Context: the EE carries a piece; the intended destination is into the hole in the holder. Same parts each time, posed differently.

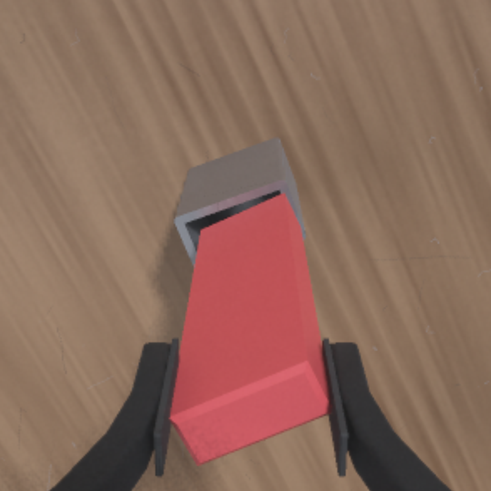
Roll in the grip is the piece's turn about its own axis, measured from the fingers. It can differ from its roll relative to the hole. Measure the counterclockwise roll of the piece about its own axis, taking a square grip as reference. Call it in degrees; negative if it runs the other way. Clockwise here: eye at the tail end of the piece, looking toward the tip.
25

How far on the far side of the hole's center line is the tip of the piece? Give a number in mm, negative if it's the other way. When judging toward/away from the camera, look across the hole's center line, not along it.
-2

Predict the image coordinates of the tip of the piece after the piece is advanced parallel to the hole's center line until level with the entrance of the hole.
(250, 222)

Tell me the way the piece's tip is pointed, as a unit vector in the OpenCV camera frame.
[0.00, -0.35, 0.94]

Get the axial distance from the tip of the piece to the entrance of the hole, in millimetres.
4 mm

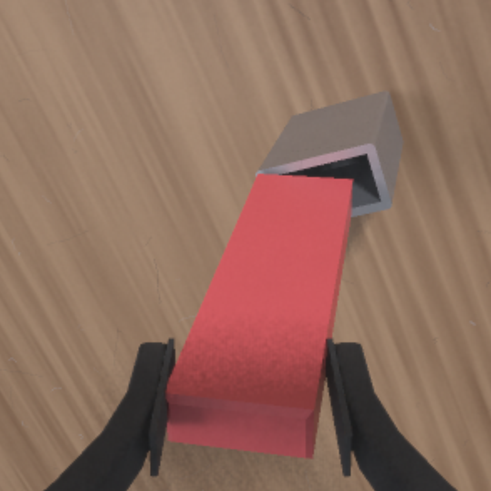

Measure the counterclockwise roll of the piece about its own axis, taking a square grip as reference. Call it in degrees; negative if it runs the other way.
1

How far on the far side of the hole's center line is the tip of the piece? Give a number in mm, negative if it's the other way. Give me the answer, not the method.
3

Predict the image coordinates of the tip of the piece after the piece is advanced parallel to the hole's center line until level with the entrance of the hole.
(305, 191)

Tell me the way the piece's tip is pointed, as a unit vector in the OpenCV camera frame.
[0.19, -0.48, 0.86]

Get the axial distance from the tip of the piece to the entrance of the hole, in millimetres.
1 mm

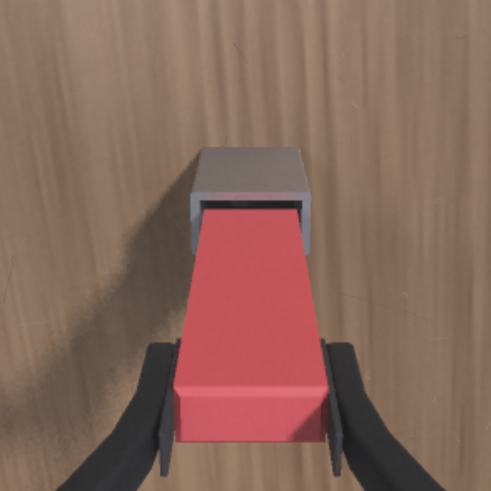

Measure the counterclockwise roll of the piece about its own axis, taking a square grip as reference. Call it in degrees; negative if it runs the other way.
0

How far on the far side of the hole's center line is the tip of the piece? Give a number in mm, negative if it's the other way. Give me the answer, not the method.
0

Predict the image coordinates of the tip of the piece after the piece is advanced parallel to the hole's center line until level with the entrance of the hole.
(250, 224)

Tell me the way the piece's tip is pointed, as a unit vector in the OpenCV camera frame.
[0.00, -0.35, 0.94]

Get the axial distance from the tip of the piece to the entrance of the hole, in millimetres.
2 mm

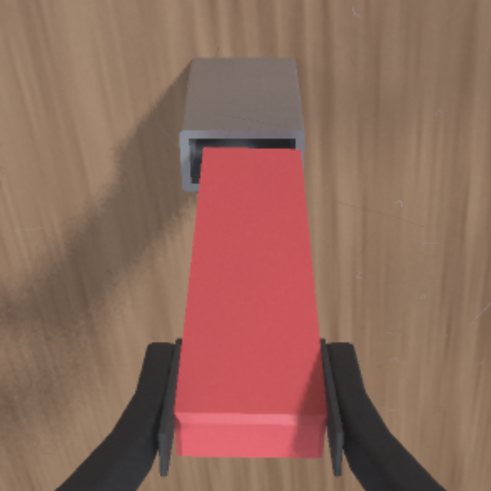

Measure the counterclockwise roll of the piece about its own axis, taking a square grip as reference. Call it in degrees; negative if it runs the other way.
-1

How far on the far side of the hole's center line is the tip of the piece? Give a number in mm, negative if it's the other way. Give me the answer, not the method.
-2

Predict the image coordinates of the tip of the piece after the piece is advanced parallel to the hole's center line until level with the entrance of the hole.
(251, 155)

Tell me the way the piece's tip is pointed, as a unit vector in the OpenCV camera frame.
[0.00, -0.58, 0.81]

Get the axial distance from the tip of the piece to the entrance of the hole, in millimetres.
5 mm

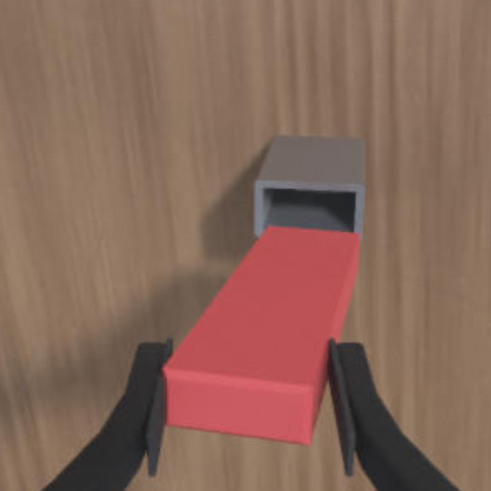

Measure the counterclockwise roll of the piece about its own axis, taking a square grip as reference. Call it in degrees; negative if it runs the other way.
-1

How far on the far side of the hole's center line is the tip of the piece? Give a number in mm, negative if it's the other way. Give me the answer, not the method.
0

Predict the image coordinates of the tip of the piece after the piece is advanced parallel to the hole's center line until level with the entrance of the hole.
(318, 213)

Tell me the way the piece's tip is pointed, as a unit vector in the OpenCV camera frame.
[0.22, -0.27, 0.94]

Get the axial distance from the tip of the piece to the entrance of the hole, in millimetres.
27 mm

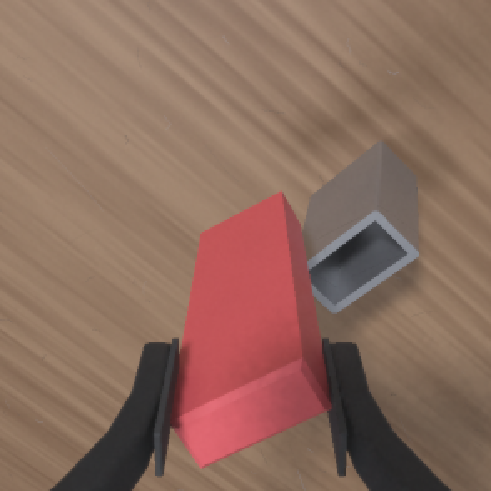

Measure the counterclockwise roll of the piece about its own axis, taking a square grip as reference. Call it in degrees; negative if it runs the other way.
29

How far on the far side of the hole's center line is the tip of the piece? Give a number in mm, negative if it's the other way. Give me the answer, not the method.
-10

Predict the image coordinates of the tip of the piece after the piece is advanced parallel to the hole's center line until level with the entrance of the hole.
(255, 213)

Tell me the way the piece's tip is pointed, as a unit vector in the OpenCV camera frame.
[0.00, -0.35, 0.94]

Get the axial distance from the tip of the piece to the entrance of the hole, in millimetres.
8 mm

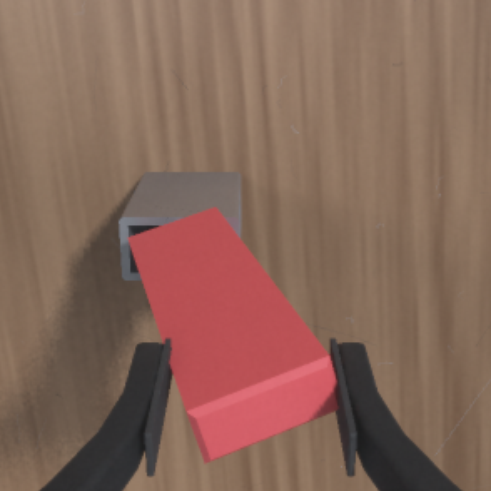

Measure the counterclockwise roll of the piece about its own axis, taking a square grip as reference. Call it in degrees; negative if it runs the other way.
16

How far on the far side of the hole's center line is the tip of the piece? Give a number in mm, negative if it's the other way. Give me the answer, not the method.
-4

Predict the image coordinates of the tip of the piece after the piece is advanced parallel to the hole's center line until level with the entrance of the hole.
(178, 234)

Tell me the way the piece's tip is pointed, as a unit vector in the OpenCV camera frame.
[-0.26, -0.31, 0.92]

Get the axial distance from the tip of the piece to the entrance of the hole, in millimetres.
3 mm

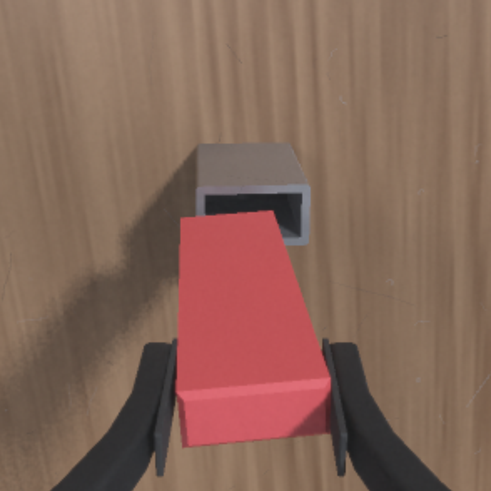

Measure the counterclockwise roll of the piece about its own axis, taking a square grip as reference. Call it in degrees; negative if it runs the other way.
3

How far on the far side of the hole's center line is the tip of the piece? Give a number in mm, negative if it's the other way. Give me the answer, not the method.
-2

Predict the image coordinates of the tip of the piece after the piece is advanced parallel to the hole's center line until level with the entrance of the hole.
(226, 215)

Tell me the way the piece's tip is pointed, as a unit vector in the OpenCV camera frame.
[-0.08, -0.33, 0.94]

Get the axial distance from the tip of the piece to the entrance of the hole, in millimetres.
14 mm
